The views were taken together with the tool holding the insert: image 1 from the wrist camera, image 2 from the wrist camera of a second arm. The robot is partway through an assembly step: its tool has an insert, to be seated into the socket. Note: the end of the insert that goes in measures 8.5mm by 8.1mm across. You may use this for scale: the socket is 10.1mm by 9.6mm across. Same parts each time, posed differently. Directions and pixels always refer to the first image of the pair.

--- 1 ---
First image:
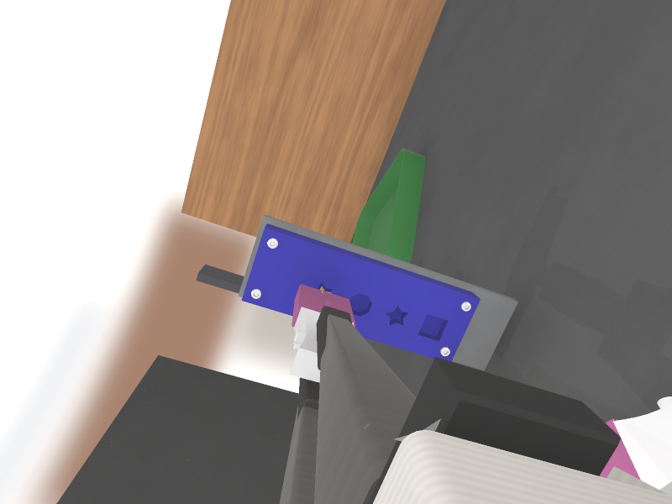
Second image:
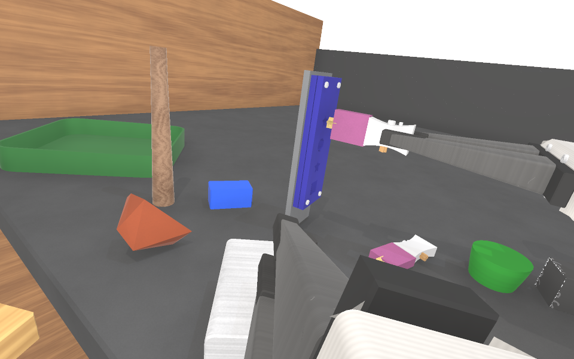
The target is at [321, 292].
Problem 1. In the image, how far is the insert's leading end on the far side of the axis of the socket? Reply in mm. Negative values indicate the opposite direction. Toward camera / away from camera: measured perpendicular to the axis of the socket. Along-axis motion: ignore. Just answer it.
0
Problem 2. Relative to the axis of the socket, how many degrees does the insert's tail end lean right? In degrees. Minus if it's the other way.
0
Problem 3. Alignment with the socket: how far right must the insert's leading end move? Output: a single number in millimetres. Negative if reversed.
0

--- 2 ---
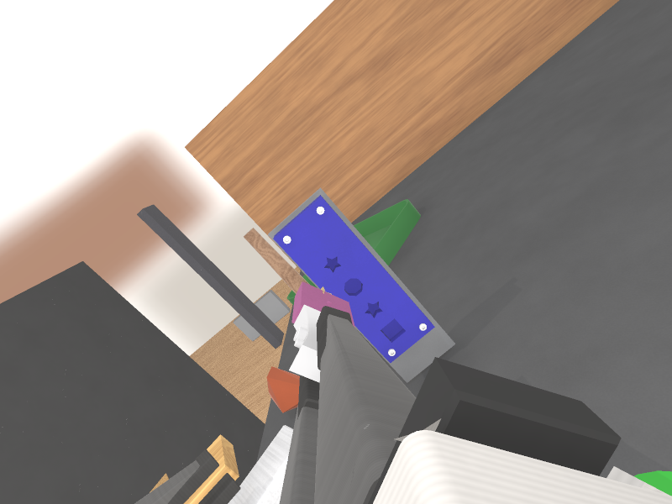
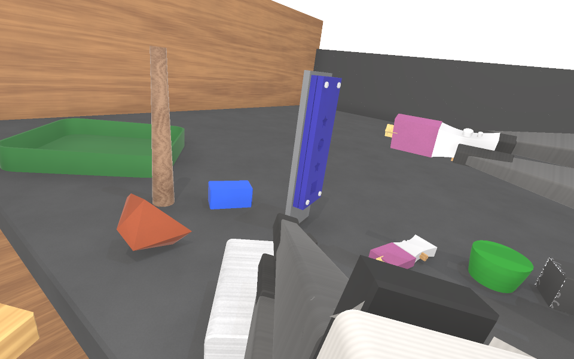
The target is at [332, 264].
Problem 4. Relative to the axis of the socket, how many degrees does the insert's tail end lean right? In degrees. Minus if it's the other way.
-2
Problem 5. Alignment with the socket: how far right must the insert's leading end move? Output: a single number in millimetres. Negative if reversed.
+9
